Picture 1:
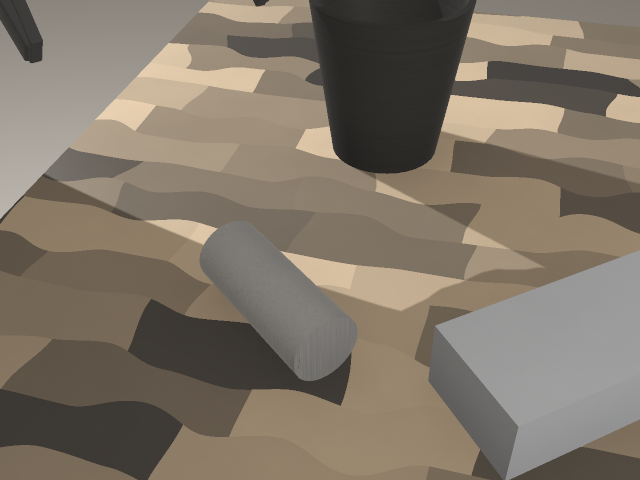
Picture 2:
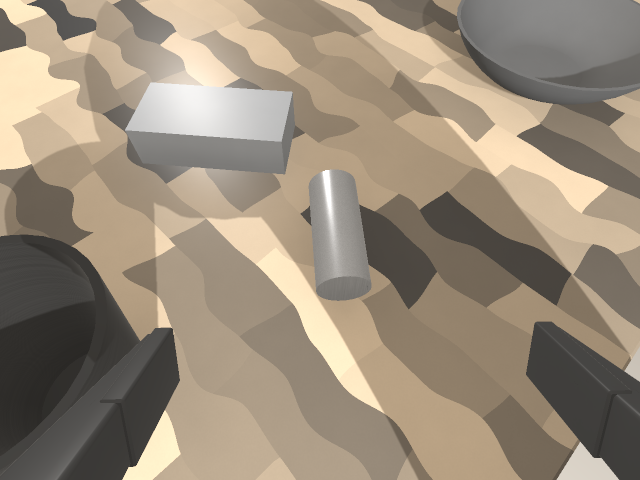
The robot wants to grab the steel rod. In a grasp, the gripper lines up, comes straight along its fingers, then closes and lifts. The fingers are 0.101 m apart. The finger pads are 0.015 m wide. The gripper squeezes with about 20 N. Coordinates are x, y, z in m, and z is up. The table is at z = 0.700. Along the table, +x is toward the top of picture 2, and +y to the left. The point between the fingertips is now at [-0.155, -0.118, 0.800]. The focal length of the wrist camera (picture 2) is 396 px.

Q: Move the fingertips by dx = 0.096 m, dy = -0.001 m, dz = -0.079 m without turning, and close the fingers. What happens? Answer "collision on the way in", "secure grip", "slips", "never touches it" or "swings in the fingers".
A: secure grip

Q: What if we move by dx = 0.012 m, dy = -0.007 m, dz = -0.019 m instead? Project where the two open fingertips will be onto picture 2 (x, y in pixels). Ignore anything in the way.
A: [220, 334] and [514, 329]

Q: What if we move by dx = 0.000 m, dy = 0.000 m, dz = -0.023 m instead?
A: [197, 374] and [499, 369]

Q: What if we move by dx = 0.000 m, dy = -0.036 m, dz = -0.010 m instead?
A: [303, 364] and [631, 358]

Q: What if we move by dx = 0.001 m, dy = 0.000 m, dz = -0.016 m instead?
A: [192, 367] and [506, 362]

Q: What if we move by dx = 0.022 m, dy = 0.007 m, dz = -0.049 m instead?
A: [206, 336] and [447, 332]

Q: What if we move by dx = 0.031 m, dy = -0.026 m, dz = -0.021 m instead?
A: [279, 289] and [549, 285]
